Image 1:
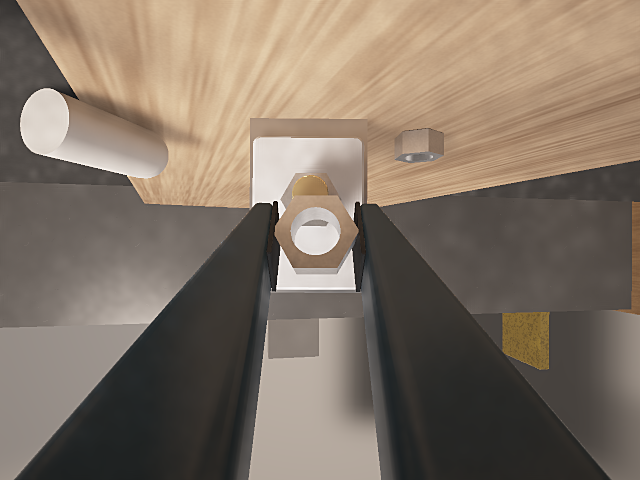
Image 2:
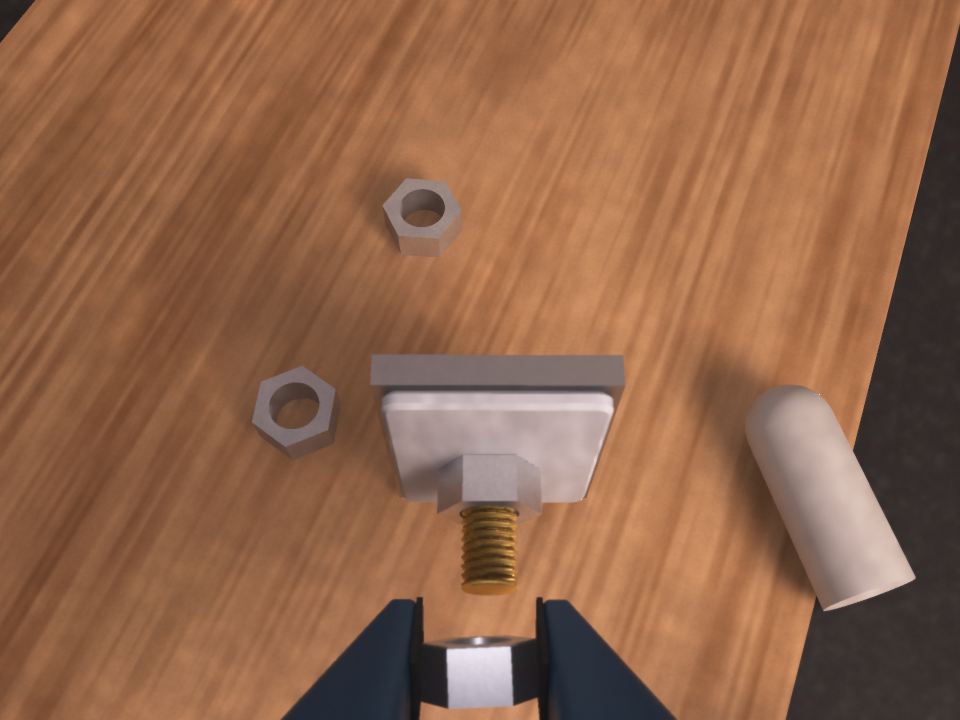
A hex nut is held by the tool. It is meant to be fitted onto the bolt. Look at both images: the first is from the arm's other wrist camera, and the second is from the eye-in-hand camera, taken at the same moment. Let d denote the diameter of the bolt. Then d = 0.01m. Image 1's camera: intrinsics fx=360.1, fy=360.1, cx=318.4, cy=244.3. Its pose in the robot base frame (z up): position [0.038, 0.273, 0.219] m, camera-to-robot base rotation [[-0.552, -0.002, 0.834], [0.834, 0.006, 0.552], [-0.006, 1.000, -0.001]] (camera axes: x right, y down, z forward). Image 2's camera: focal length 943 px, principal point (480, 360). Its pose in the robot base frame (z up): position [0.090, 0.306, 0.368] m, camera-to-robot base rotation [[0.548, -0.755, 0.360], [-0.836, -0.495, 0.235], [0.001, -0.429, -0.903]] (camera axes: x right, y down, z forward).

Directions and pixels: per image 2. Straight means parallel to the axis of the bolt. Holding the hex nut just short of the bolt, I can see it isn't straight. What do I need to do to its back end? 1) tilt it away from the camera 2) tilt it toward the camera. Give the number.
2
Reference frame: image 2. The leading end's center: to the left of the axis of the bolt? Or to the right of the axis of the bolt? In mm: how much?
left, 1.8 mm
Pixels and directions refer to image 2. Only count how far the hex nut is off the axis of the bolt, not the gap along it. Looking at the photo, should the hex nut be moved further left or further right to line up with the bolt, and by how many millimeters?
Further right, 1.8 mm
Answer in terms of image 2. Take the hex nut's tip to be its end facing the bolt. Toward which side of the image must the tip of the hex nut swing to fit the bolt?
Right
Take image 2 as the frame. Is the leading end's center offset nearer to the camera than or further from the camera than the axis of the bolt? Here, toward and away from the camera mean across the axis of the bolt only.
nearer
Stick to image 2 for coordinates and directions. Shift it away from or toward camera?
Away
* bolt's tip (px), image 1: (310, 193)
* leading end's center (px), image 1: (317, 240)
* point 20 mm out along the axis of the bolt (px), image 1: (308, 179)
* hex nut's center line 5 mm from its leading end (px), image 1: (316, 235)
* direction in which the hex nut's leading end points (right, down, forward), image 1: [0.03, 0.24, 0.97]
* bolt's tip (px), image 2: (489, 590)
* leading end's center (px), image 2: (478, 640)
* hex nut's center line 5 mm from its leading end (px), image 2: (479, 674)
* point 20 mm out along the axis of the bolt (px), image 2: (489, 715)
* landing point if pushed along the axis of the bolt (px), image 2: (478, 573)
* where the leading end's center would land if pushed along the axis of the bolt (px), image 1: (317, 241)
